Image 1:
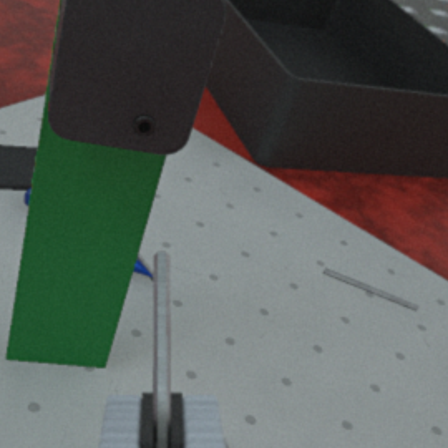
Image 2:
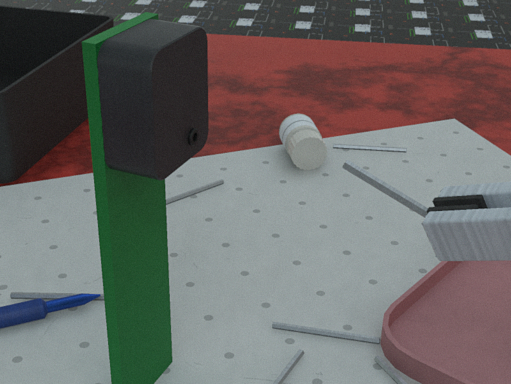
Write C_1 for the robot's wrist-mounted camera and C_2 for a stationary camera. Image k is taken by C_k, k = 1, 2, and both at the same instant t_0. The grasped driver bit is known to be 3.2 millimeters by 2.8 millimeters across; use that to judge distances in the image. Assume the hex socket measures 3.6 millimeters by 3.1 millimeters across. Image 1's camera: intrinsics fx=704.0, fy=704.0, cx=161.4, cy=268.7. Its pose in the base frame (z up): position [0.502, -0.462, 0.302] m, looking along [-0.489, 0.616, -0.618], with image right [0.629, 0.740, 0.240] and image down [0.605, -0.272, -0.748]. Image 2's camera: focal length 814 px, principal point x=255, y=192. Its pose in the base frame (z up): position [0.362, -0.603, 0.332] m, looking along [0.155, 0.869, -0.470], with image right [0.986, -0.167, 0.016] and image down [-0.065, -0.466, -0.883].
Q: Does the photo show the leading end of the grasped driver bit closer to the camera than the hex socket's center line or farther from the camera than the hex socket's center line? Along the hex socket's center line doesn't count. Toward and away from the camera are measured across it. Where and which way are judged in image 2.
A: closer

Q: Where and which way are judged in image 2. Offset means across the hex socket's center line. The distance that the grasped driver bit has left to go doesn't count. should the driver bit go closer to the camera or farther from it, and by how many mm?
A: farther from the camera, 2.9 mm

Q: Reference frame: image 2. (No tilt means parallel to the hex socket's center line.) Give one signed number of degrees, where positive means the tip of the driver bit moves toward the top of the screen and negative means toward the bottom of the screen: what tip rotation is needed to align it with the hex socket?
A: -19

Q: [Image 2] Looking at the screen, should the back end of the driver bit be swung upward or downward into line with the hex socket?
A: upward

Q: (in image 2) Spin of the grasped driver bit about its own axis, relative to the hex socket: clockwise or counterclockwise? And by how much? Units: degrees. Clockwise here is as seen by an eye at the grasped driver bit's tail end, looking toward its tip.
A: Can't tell exactly from this view: probably between 13 degrees clockwise and 20 degrees counterclockwise. A closer look or another angle would help.

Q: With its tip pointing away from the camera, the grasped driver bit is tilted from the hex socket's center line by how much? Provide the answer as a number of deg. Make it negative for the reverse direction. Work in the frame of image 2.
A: -10

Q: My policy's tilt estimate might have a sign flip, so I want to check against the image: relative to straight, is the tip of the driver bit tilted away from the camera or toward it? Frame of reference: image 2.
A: The tip is tilted toward the camera.
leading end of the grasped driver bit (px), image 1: x=161, y=254
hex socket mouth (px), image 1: x=144, y=127
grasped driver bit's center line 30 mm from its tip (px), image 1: x=161, y=400
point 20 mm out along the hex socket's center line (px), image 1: x=151, y=169
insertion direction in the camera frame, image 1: [-0.10, -0.65, 0.75]
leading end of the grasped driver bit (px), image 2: x=344, y=163
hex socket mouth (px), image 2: x=195, y=137
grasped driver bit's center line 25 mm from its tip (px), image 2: x=411, y=204
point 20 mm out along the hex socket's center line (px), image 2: x=246, y=148
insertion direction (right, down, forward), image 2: [-0.91, -0.21, 0.36]
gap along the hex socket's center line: 55.7 mm
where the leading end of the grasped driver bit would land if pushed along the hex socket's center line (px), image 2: x=192, y=131
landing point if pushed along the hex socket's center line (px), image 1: x=139, y=117

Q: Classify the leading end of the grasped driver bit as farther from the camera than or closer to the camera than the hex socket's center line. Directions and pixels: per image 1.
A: closer
